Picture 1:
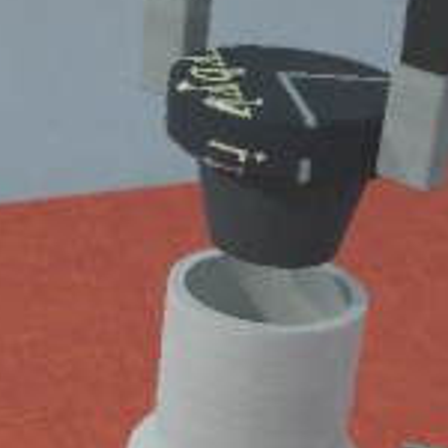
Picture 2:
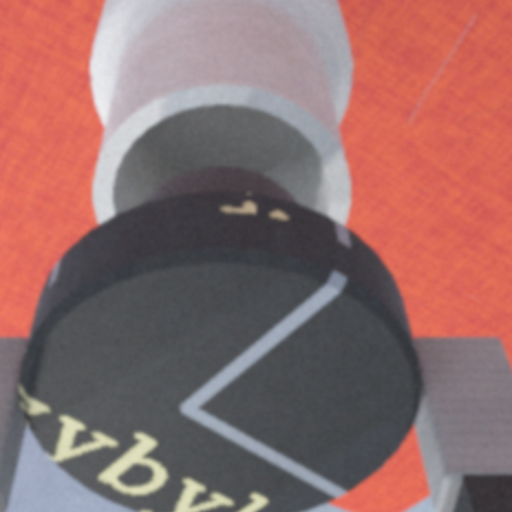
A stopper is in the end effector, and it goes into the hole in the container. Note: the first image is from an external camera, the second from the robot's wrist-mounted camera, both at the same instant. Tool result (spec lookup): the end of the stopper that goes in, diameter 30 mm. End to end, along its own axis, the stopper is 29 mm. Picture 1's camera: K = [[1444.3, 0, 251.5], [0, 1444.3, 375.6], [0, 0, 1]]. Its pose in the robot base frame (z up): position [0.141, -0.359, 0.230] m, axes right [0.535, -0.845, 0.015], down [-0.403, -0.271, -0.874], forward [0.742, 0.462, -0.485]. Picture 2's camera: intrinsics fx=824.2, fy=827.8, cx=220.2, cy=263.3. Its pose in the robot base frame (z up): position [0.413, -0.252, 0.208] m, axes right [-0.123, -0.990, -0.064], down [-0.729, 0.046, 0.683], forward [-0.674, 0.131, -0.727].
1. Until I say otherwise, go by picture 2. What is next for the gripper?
It's lined up and straight, so slide it straight in.
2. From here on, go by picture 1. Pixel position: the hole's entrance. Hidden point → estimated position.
[268, 287]
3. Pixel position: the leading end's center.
[273, 241]
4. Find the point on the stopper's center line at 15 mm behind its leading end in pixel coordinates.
[283, 160]
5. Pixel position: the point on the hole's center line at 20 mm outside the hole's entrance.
[282, 182]
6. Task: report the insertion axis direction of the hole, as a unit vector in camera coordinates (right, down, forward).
[-0.11, 0.88, 0.47]
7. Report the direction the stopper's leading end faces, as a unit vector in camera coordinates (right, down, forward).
[-0.11, 0.88, 0.47]
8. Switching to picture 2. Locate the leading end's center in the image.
[220, 241]
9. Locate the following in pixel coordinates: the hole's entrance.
[222, 202]
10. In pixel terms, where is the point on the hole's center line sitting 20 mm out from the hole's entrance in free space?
[222, 297]
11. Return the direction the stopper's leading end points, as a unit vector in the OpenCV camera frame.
[0.00, -0.63, 0.78]
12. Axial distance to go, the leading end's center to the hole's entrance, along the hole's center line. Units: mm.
8.9 mm
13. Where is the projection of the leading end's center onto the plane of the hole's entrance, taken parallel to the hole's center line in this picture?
[220, 203]
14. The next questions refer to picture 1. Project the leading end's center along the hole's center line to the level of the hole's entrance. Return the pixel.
[267, 286]
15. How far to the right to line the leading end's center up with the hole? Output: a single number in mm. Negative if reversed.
0.2
